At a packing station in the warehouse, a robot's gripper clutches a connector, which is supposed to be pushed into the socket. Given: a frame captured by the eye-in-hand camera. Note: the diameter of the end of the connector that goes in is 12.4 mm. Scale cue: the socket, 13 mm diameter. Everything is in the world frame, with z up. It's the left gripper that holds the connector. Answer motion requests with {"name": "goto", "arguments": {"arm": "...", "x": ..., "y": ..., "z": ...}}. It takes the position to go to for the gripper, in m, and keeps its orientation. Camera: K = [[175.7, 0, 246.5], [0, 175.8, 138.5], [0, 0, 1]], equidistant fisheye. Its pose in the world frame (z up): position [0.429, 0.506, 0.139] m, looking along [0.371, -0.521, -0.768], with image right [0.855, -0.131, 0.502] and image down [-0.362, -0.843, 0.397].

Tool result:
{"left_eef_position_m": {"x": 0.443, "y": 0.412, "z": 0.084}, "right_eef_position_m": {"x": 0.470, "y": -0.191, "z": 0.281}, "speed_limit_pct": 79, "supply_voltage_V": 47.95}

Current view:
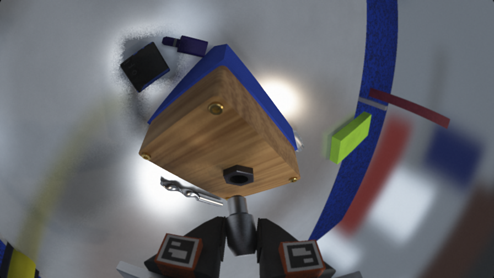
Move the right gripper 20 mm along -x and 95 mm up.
{"name": "goto", "arguments": {"arm": "right", "x": 0.450, "y": -0.191, "z": 0.376}}
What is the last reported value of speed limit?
79%
